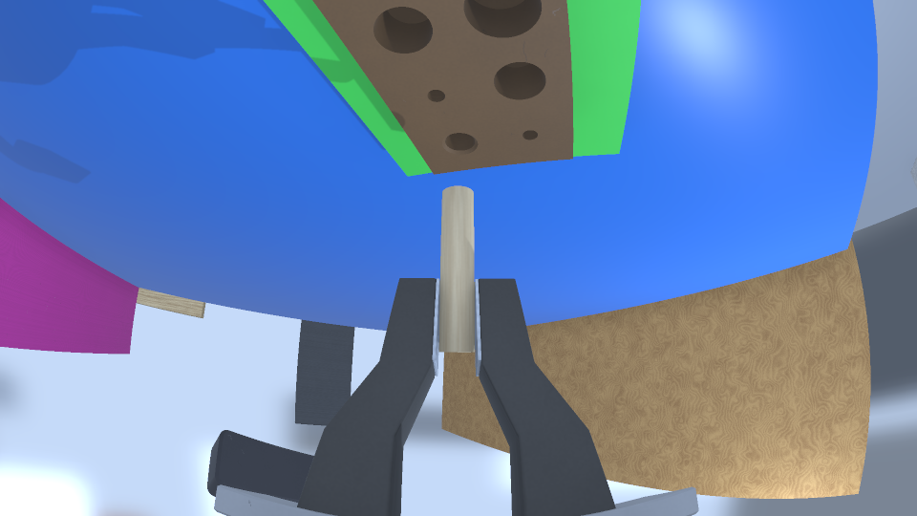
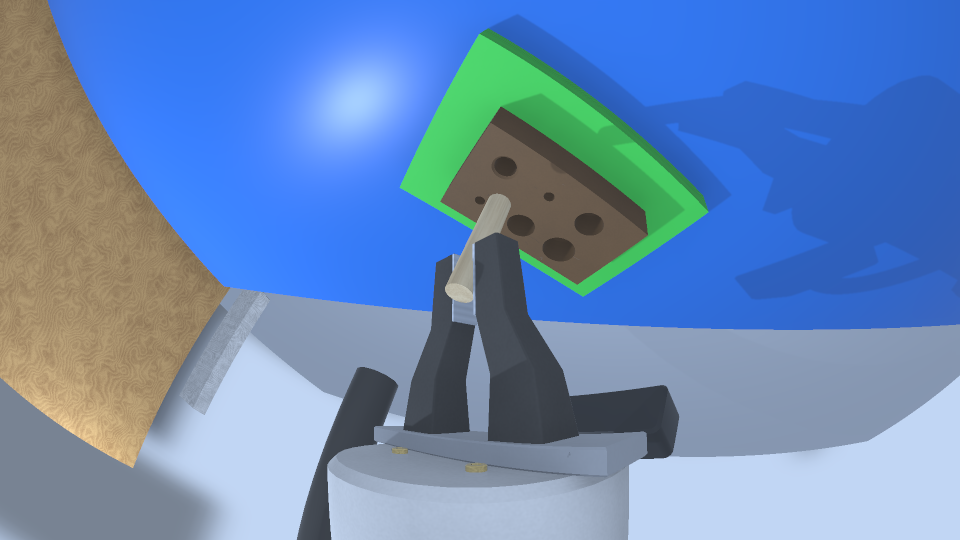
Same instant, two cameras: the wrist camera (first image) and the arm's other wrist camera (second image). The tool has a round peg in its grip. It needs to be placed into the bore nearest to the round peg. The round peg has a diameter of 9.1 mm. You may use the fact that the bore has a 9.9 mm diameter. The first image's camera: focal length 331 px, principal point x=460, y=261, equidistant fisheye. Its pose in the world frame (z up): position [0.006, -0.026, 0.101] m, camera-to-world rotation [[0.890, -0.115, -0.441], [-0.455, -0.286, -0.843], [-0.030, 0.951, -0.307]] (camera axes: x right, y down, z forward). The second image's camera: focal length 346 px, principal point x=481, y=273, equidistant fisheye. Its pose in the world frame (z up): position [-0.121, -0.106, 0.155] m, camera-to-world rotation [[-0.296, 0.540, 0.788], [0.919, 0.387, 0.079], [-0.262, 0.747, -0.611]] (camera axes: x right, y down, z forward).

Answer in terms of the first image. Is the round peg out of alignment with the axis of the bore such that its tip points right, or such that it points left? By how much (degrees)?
Left, 2 degrees

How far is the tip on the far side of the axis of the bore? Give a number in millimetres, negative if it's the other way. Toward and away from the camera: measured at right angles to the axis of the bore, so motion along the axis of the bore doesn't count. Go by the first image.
-3.6

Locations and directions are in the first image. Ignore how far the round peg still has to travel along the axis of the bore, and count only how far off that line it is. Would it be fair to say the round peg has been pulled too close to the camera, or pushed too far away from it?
pulled

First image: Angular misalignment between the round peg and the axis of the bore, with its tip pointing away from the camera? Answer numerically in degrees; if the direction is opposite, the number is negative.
-2

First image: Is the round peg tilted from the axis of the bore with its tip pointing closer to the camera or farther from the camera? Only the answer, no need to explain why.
Closer
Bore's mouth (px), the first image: x=459, y=144
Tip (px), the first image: x=457, y=193
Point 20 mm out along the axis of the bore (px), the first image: x=457, y=196
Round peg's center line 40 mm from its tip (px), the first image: x=457, y=334
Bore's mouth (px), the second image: x=504, y=167
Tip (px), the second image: x=499, y=203
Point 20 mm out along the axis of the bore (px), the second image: x=493, y=195
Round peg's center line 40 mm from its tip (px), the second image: x=464, y=281
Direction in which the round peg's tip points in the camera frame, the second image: [0.30, -0.73, 0.61]
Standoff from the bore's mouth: 21.1 mm
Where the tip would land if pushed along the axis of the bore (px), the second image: x=510, y=173
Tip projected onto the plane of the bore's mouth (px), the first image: x=460, y=137
